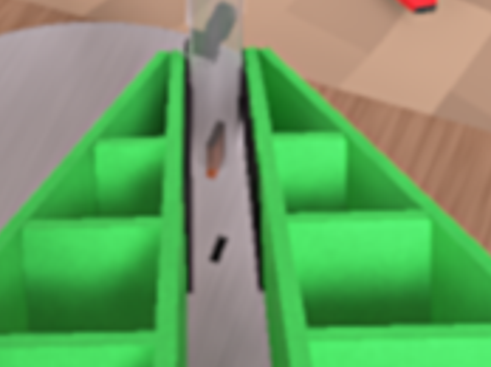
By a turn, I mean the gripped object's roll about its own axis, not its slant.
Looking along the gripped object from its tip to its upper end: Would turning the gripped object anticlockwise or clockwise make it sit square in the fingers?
Clockwise
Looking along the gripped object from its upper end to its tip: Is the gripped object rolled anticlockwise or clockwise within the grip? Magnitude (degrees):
Clockwise, 24°
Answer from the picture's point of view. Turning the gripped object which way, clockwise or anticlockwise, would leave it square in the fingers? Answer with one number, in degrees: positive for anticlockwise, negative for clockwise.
24
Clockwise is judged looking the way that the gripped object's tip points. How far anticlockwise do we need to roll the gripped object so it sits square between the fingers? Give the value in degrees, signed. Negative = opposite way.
24
